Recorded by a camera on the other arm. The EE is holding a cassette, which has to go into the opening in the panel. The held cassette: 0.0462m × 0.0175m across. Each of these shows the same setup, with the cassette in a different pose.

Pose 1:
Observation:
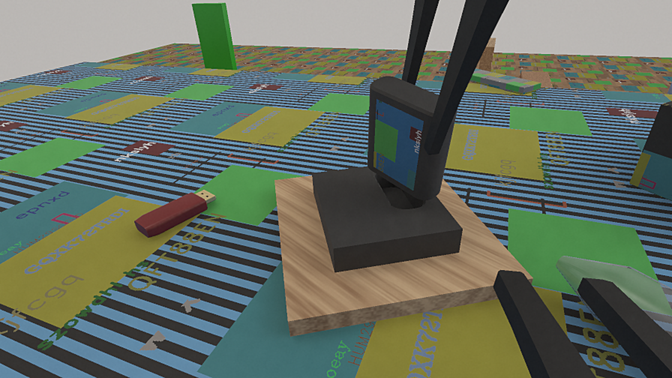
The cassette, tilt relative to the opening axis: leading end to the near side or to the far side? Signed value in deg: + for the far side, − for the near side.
11.9
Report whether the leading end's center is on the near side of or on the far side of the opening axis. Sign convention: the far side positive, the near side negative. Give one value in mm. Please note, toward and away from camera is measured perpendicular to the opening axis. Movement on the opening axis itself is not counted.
-8
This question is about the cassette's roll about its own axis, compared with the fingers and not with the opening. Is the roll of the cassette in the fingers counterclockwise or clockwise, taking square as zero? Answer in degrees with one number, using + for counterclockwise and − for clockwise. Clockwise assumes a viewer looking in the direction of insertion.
32.8
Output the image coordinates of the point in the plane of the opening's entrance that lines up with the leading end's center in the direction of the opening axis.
(401, 193)
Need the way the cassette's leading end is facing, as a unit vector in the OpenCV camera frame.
[0.03, 0.74, 0.67]

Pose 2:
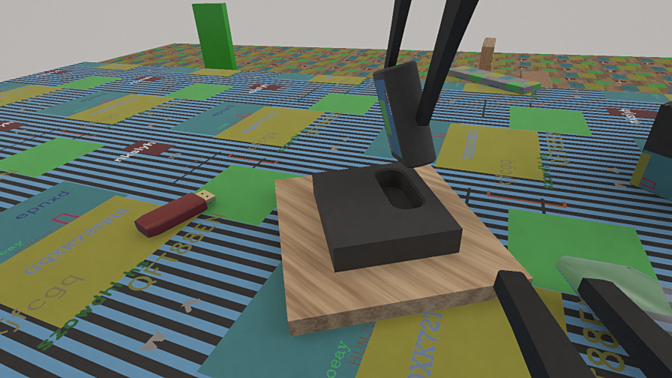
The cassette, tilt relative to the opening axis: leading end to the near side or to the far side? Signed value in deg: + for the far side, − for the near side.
-11.7
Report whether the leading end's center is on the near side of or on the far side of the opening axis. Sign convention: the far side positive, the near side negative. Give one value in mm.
3
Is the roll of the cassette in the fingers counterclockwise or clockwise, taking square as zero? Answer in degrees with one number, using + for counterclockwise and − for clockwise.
0.5
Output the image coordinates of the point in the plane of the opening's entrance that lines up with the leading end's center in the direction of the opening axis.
(411, 185)
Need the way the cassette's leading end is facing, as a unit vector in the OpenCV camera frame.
[0.27, 0.93, 0.26]

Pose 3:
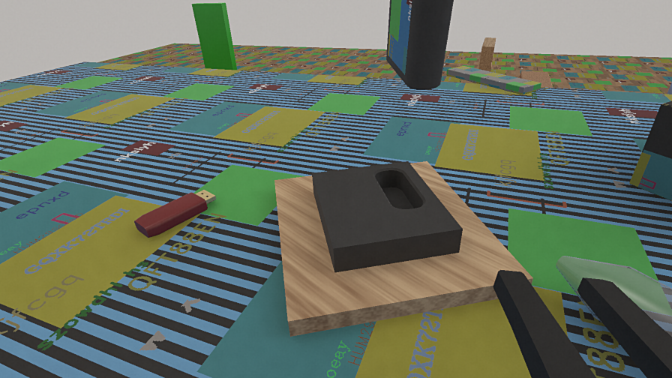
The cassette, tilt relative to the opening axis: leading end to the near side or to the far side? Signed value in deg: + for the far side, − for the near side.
7.9
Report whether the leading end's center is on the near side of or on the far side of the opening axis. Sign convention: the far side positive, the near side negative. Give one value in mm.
4
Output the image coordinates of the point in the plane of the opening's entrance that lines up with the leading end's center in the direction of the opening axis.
(405, 183)
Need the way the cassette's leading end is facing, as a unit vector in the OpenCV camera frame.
[0.02, 0.78, 0.62]

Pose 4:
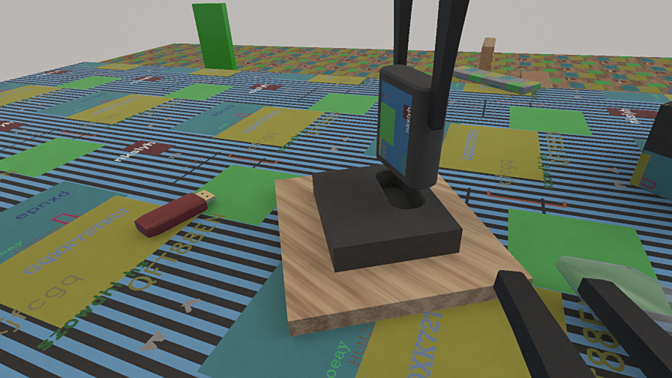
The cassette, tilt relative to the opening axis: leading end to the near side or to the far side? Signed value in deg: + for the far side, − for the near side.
1.4
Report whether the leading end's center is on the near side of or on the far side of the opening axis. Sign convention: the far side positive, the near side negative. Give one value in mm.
-8
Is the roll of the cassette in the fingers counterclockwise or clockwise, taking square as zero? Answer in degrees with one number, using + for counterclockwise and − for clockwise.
12.0
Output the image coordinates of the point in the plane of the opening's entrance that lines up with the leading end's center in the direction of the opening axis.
(403, 193)
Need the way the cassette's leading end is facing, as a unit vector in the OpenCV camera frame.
[0.02, 0.85, 0.53]

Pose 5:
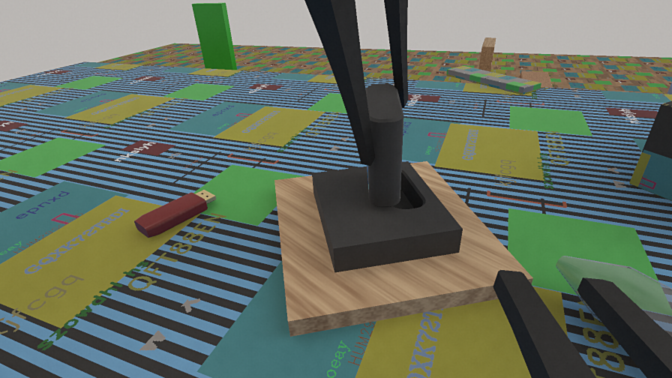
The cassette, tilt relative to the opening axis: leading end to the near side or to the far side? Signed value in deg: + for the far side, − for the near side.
6.4
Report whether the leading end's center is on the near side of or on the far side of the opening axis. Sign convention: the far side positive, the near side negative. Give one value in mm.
-4
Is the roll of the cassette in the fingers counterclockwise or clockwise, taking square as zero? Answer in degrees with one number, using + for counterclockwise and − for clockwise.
26.2
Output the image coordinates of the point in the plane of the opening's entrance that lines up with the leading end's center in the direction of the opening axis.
(382, 189)
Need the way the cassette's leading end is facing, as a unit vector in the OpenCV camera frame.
[0.07, 0.80, 0.59]
